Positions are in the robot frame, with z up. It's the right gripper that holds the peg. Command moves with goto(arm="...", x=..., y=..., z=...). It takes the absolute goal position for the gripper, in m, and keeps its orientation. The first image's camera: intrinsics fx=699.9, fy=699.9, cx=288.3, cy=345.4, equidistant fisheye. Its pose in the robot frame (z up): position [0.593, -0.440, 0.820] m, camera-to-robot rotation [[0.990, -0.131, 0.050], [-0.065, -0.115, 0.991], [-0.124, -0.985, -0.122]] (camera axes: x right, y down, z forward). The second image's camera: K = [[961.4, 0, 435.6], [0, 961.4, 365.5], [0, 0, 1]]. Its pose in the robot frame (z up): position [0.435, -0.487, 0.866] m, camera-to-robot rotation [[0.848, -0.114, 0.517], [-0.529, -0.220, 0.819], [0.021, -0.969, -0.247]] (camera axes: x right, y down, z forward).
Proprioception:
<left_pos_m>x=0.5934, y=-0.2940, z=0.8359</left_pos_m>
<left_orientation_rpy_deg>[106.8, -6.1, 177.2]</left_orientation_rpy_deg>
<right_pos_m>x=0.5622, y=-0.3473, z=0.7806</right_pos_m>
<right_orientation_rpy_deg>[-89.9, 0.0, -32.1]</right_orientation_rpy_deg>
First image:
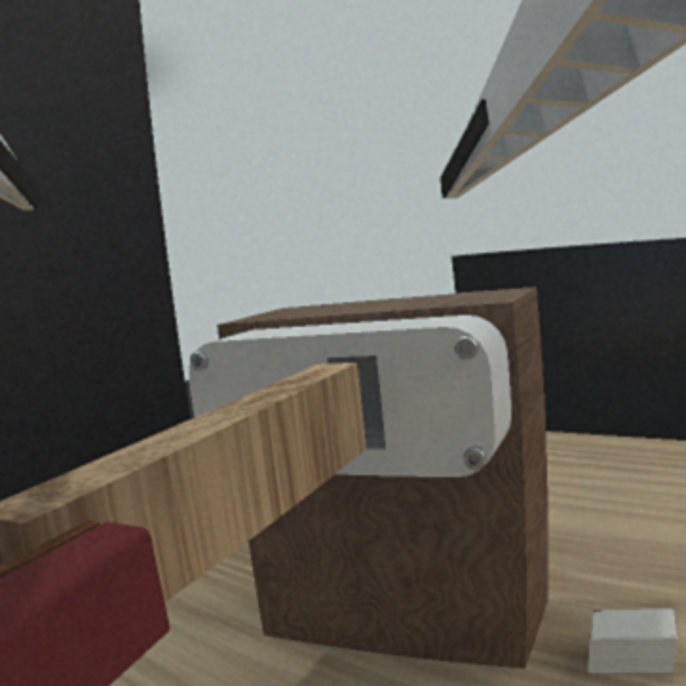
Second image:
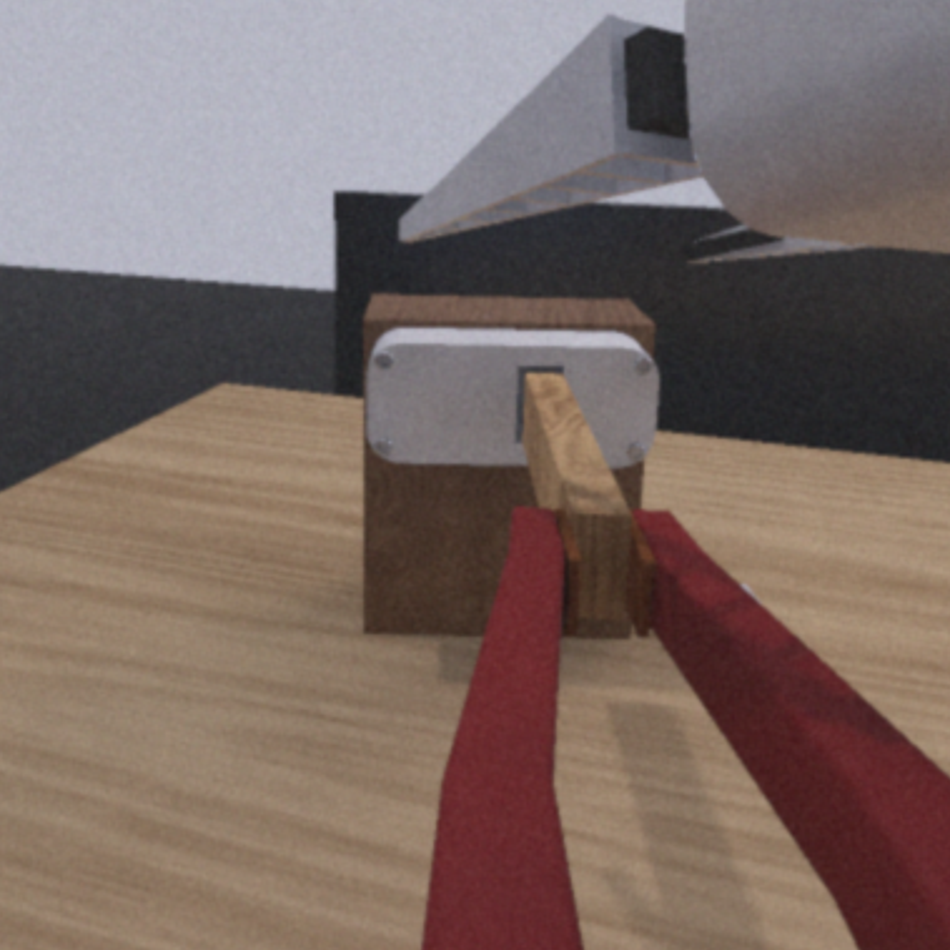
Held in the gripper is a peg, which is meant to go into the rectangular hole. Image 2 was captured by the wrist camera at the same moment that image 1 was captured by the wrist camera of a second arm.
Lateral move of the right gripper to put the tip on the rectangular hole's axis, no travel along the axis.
goto(arm="right", x=0.5622, y=-0.3473, z=0.7791)

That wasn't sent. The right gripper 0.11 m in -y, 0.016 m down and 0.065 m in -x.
goto(arm="right", x=0.4972, y=-0.4573, z=0.7646)
